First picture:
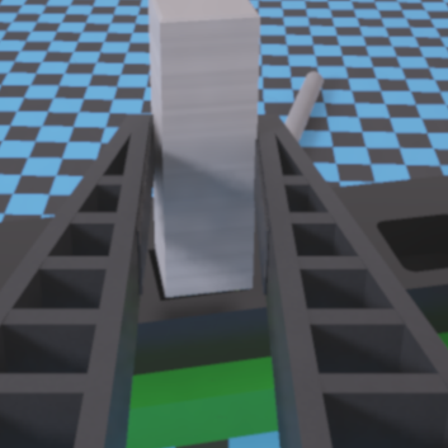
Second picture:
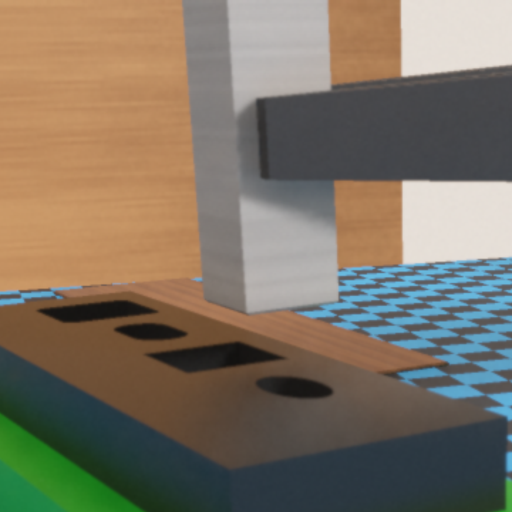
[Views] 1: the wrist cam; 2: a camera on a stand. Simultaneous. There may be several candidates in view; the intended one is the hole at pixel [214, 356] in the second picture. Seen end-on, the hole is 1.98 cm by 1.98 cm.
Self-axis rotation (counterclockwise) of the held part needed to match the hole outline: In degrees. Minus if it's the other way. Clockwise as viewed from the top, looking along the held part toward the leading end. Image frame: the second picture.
+1
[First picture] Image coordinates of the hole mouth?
(195, 269)
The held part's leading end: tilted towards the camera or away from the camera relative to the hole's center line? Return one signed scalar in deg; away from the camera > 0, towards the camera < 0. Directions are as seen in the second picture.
0
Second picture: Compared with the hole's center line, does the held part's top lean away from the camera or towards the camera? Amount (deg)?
0°
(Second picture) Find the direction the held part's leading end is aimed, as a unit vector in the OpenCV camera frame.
[0.03, 0.94, 0.33]
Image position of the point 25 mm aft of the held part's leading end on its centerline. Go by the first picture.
(202, 168)
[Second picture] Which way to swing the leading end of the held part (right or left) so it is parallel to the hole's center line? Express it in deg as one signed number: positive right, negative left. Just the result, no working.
-1
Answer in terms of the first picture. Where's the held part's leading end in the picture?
(202, 268)
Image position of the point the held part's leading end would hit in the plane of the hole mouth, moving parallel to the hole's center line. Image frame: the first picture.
(202, 300)
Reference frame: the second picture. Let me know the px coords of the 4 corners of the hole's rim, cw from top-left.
(142, 354), (238, 341), (289, 358), (187, 373)
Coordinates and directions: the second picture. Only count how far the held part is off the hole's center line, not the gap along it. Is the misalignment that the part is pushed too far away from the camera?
Yes
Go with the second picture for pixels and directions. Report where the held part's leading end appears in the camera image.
(270, 303)
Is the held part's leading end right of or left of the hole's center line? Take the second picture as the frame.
Right
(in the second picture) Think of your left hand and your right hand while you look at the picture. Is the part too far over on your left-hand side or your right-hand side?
It's too far over on the right-hand side.
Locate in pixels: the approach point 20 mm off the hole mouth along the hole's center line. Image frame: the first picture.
(195, 196)
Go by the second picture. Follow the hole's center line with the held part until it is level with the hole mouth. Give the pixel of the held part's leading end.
(272, 349)
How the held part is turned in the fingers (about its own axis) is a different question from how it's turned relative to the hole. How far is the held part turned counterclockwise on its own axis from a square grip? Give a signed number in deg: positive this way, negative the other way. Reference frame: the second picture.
+10
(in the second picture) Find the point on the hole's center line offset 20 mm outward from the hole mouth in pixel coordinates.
(208, 244)
